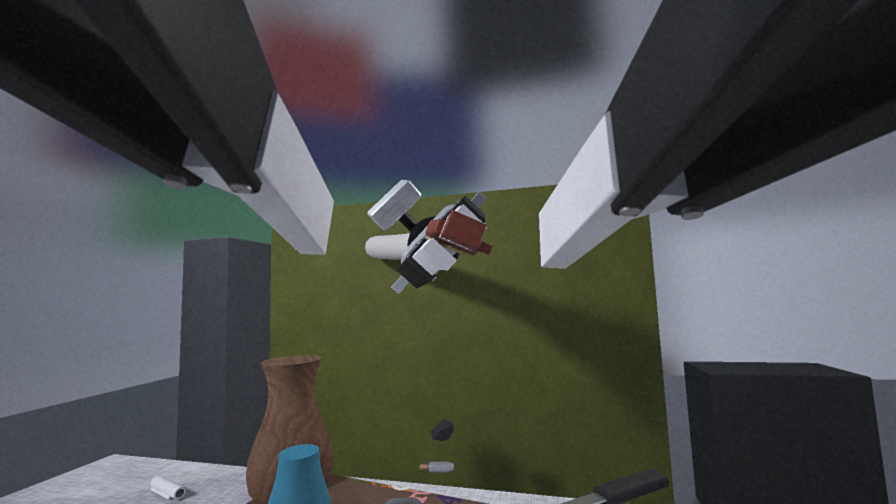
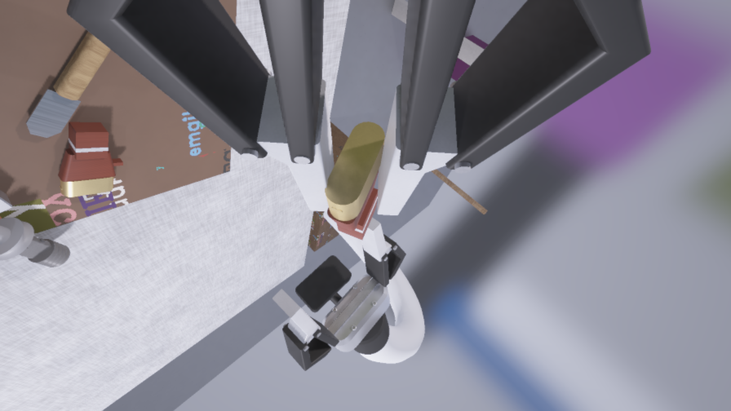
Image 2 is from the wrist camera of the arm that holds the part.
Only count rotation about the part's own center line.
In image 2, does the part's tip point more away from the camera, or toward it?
Away
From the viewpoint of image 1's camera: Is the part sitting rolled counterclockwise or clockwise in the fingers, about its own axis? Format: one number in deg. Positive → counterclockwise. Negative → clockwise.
20
